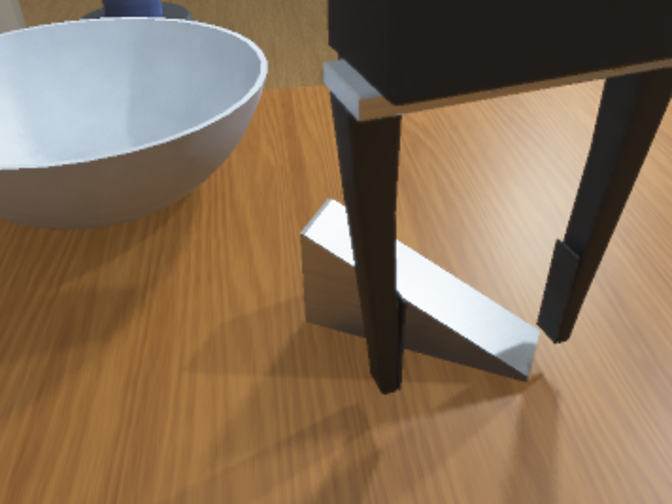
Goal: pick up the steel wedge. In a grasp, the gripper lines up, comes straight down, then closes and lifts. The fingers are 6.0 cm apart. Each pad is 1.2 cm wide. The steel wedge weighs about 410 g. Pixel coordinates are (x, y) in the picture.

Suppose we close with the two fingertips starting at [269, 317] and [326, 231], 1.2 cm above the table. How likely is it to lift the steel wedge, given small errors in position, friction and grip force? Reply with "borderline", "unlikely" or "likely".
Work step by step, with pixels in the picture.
Way in: clear.
Between the pads: nothing. They close 0.2 cm to the side of it.
Answer: unlikely
